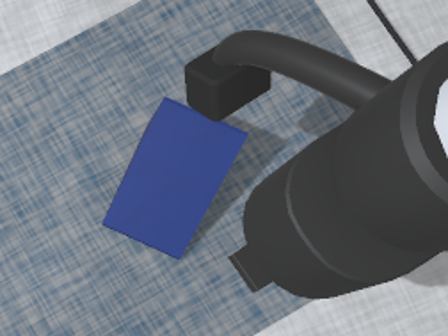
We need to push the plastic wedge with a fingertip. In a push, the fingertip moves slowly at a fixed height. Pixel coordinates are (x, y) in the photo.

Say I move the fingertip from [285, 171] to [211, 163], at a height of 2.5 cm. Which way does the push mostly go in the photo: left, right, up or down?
left

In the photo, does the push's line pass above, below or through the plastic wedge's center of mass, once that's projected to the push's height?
Through it

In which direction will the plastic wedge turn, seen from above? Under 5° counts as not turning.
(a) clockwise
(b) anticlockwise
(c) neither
c
